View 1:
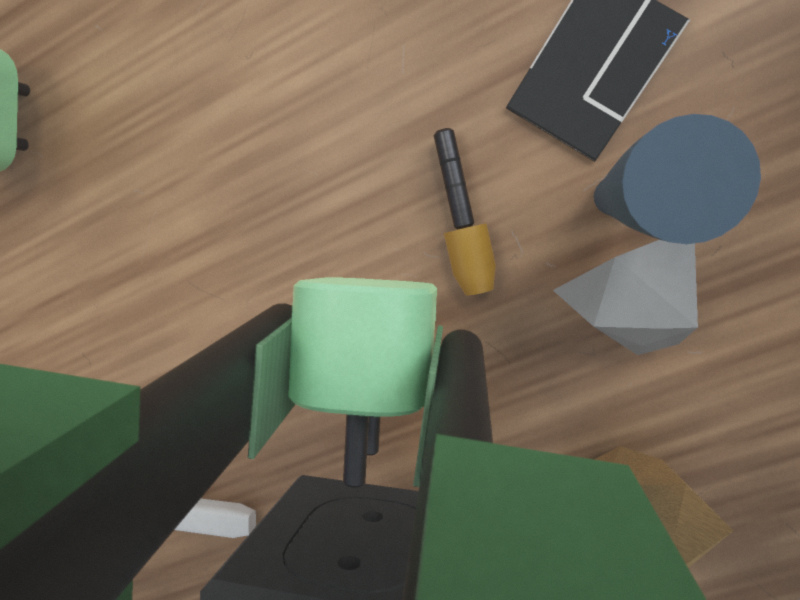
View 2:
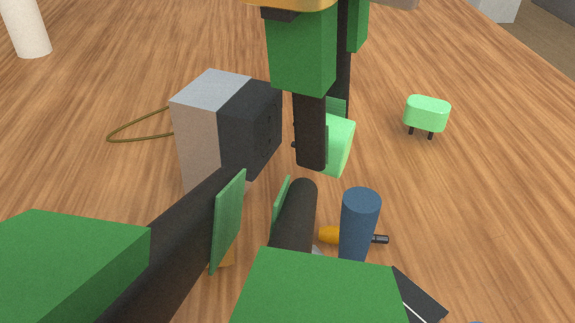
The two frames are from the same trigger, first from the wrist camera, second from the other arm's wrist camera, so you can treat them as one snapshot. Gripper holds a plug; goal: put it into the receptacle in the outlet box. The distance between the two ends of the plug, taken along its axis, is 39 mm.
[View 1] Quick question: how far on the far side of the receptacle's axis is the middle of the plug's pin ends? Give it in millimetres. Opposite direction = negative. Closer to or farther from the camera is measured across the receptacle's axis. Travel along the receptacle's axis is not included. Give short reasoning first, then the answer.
View 1: leading end at (361, 467), receptacle at (361, 538)
View 2: leading end at (292, 133), receptacle at (269, 130)
Let g be the gap along the axis, d the offset away from view 1's camera, and s the offset to the right in view 1
s ≈ -0.6 mm
In view 1 it looks 13.6 mm out along the axis: 0.86 g + 0.51 d = 13.6
In view 2 it looks -2.1 mm across the axis (down is positive): 0.63 d + 0.78 s = -2.1
Solving: g = 17.4 mm, d = -2.6 mm
=> -2.6
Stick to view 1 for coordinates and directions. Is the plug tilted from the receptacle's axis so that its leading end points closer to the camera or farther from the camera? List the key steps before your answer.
If it were straight, the plug would be seen about 66° from end-on
It's seen about 70° from end-on
Its tail end leans 70 - 66 = 4° farther from the camera, so its leading end points closer to the camera
=> Closer
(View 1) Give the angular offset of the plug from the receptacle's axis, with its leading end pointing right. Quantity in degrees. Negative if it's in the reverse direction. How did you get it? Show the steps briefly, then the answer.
Leading end at (361, 467)
30 mm back along its center line: (369, 324)
If it were straight, that would be at (367, 325)
The difference has a component of 2.4 px right
At about 4.94 px/mm, that's 2.4 / 4.94 = 0.5 mm
Its tail end leans asin(0.5 / 30) = 1° that way, so its leading end points left
=> -1
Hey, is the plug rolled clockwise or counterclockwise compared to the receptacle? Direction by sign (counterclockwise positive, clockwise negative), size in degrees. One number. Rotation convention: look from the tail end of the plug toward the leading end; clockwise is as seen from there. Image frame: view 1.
+6
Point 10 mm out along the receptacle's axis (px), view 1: (363, 494)
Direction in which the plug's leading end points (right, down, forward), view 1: [-0.06, 1.00, 0.07]
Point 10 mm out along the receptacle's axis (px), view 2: (282, 134)
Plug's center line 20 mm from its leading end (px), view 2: (320, 142)
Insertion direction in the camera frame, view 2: [-0.92, -0.25, 0.29]
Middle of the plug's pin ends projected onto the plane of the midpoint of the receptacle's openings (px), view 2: (269, 127)
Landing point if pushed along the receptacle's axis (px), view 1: (359, 544)
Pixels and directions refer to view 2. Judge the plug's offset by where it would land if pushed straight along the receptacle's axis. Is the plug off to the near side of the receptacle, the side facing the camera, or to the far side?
near
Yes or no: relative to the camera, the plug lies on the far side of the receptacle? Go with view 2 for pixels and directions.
No
